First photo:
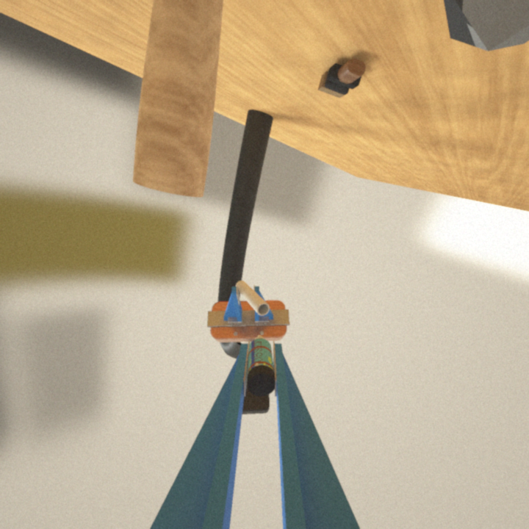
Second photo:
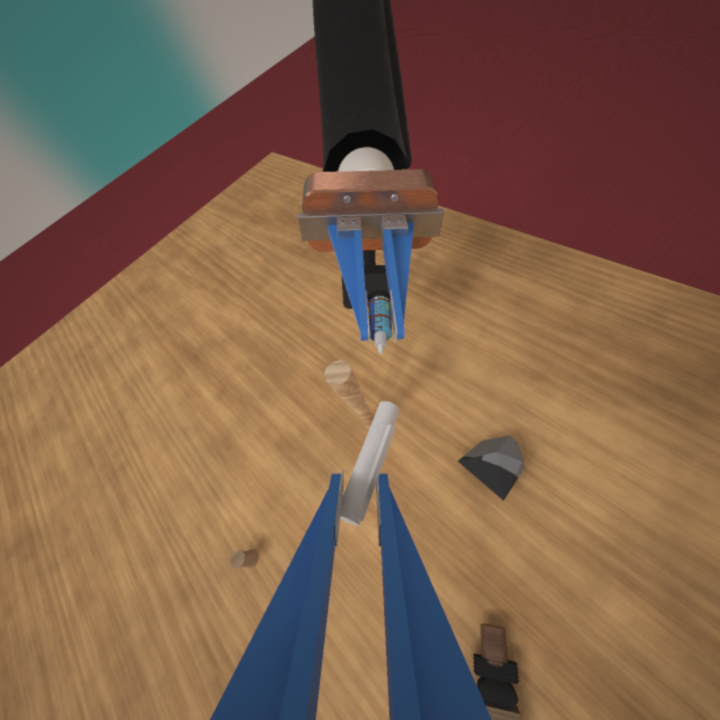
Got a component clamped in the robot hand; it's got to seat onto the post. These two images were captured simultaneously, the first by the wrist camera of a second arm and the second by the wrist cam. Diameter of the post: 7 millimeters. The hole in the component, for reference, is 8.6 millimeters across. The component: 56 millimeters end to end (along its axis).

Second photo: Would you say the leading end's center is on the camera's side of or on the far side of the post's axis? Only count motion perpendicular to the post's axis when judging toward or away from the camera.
far side
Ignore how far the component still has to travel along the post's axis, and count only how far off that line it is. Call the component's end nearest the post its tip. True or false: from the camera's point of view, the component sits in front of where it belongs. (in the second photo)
False
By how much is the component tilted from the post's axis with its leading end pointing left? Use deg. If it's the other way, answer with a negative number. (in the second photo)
-21
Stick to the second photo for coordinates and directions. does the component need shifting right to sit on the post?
no
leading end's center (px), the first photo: (263, 309)
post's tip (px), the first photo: (259, 336)
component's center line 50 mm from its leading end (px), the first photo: (243, 287)
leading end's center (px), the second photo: (389, 406)
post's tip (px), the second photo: (381, 353)
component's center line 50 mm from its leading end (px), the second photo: (352, 505)
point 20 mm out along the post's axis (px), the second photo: (381, 384)
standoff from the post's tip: 31 mm
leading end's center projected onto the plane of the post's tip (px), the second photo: (387, 358)
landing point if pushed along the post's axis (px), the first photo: (265, 329)
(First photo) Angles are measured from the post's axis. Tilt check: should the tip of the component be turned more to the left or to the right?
left
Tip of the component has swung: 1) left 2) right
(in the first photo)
2
